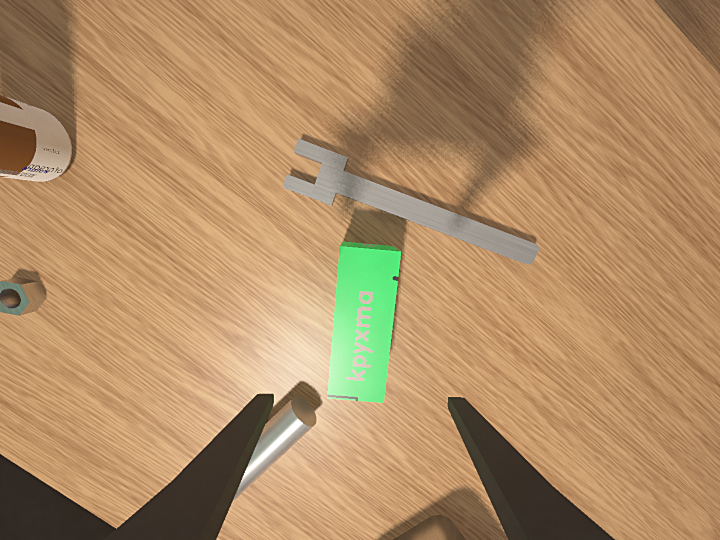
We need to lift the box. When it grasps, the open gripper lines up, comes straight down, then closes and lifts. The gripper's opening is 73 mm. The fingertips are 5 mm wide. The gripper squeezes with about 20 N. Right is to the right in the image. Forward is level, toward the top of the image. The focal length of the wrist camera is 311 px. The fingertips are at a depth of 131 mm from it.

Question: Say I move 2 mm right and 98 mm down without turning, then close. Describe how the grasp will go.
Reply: It's held firmly, and lifts cleanly.

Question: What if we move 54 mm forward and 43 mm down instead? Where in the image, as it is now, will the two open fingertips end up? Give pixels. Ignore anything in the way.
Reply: (290, 256) and (428, 260)

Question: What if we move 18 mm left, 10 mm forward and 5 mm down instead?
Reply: (234, 370) and (403, 373)
